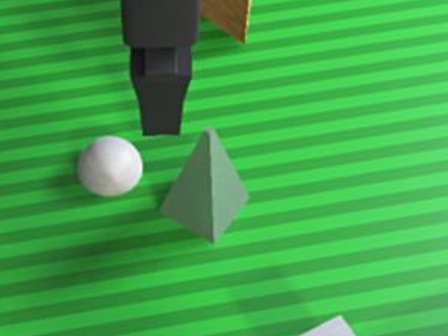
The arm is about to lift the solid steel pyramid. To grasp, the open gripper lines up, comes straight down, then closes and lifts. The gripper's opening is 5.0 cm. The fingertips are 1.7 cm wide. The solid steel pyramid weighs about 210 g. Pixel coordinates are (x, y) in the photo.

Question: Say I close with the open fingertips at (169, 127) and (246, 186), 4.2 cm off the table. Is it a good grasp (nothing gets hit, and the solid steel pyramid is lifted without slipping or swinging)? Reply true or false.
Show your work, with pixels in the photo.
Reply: Way in: clear.
The fingers overlap it by 2.2 cm from their tips.
Width at the pads: 1.4 cm
Once gripped, the pads press on it about 15° from head-on.
Weight: about 210 g
Center of mass: (205, 185), 0.0 cm horizontally from the middle of where it's gripped
The pads can hold that.
Answer: true
